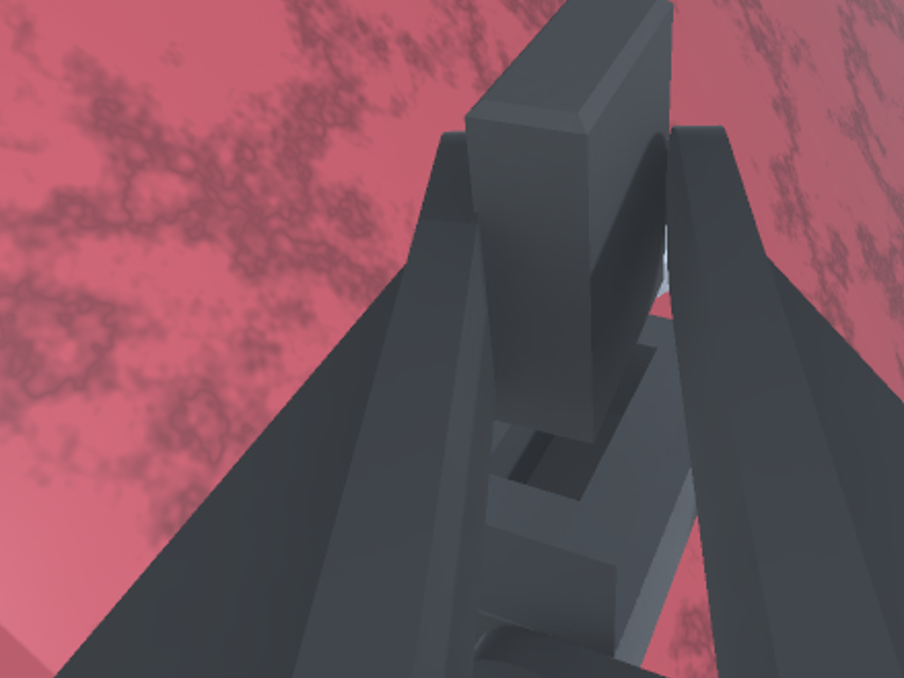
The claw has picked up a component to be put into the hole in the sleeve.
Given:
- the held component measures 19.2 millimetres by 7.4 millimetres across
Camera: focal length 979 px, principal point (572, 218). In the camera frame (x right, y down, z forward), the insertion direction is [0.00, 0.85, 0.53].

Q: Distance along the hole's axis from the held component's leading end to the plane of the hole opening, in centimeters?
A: 1.09 cm
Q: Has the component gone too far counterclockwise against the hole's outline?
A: Yes
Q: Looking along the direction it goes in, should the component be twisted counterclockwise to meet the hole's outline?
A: No.
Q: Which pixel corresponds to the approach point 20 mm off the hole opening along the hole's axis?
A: (575, 213)
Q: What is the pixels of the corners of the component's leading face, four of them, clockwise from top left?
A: (586, 278), (651, 290), (586, 441), (509, 422)
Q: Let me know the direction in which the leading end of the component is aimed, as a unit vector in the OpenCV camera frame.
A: [0.03, 0.82, 0.57]
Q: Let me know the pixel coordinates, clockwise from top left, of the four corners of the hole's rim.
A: (573, 327), (657, 348), (579, 501), (481, 471)
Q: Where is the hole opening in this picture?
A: (576, 404)
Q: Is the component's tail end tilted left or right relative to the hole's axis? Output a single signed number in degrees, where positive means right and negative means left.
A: -1.2
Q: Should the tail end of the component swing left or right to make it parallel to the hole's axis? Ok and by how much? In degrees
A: 1.2 degrees right
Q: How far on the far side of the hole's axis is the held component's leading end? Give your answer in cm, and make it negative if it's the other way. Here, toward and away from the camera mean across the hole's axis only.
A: -0.58
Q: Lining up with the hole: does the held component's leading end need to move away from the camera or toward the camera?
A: away
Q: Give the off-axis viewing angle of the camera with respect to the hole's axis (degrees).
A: 47.5
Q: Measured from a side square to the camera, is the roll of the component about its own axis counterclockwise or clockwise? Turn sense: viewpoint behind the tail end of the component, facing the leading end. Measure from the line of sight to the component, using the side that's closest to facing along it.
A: clockwise
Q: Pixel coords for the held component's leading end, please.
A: (586, 351)
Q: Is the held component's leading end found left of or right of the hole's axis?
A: right
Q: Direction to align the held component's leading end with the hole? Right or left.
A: left
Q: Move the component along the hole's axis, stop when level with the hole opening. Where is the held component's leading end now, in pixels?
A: (585, 452)
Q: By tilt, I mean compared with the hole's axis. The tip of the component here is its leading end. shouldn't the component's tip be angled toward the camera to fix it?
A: yes
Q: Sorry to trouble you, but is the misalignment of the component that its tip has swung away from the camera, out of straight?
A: Yes
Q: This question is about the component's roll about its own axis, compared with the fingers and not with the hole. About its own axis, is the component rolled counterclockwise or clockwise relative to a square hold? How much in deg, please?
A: 19.2 degrees clockwise
